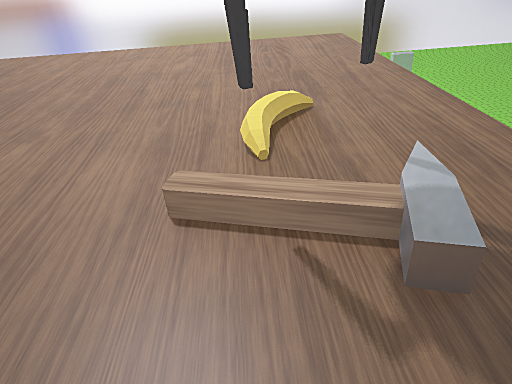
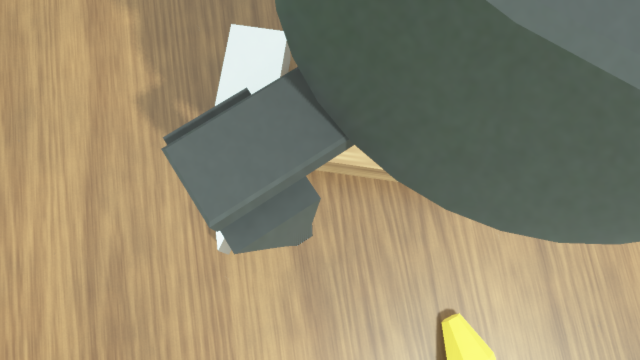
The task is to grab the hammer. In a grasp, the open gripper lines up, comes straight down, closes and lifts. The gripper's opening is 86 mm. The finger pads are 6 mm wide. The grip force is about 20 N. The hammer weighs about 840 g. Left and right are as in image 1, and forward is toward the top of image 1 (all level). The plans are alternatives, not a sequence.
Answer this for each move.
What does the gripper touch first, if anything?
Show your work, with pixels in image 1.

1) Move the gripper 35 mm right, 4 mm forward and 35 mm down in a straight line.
Path of the gripper's tip: (310, 74) to (359, 121)
Height above the table: 91 mm to 56 mm
Nothing is in the way.
Answer: Nothing

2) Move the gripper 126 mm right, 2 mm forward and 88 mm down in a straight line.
Path of the gripper's tip: (310, 74) to (474, 181)
Height above the table: 91 mm to 3 mm
After 121 mm, a finger hits the hammer at (405, 166).
Answer: The hammer

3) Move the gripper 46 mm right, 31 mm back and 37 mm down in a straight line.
Path of the gripper's tip: (310, 74) to (390, 142)
Height above the table: 91 mm to 55 mm
Nothing is in the way.
Answer: Nothing
